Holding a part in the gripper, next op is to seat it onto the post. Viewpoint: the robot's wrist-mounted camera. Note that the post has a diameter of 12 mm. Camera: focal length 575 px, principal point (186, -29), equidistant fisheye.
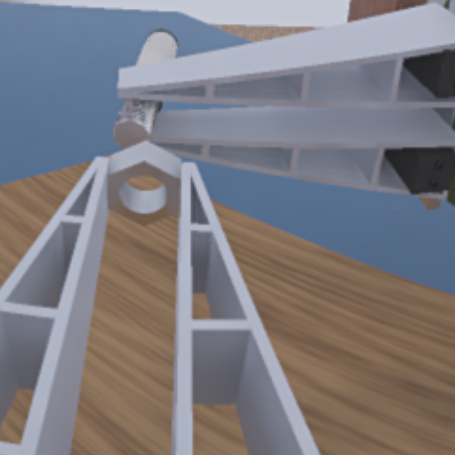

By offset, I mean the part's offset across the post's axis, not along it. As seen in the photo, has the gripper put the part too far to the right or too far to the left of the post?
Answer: It has put it too far to the right.

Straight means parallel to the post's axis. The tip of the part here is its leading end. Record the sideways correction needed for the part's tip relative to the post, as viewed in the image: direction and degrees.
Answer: Right, 5°

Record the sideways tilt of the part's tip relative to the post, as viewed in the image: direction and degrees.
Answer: Left, 5°
